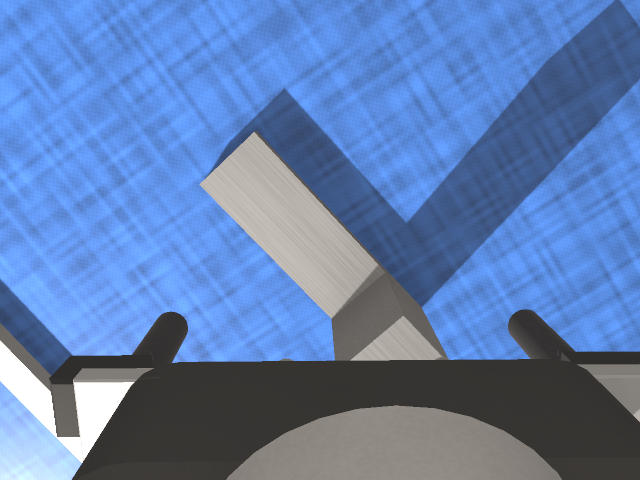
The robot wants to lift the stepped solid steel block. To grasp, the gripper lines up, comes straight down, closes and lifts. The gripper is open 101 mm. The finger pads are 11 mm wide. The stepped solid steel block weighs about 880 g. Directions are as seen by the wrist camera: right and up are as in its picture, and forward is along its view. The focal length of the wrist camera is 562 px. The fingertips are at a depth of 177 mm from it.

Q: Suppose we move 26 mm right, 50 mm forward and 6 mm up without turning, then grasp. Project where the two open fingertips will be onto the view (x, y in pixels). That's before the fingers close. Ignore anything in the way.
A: (282, 294) and (531, 292)

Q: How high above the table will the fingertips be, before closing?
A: 61 mm

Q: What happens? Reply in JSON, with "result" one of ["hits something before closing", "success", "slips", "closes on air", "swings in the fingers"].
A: {"result": "closes on air"}
